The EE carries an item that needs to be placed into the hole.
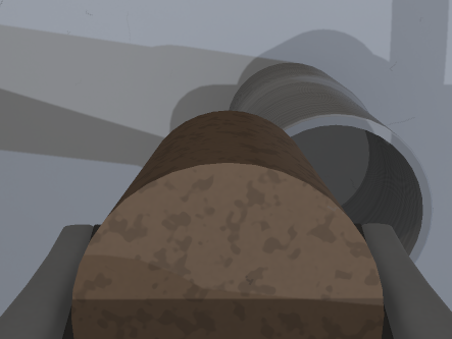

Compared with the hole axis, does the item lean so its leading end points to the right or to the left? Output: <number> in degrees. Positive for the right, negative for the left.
0
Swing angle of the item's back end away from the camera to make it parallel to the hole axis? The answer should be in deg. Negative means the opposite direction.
0
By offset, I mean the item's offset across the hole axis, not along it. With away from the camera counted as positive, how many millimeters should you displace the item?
9.6 mm
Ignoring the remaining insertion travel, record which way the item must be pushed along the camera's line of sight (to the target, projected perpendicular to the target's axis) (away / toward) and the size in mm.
Away, 9.6 mm
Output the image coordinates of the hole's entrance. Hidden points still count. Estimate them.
(334,212)
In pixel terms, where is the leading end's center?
(228,194)
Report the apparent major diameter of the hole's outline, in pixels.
178 px
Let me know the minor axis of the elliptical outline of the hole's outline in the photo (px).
170 px
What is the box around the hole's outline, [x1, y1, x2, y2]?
[246, 125, 422, 296]
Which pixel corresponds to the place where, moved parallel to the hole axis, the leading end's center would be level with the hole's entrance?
(228,190)
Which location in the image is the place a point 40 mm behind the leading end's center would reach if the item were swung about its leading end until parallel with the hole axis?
(228,300)
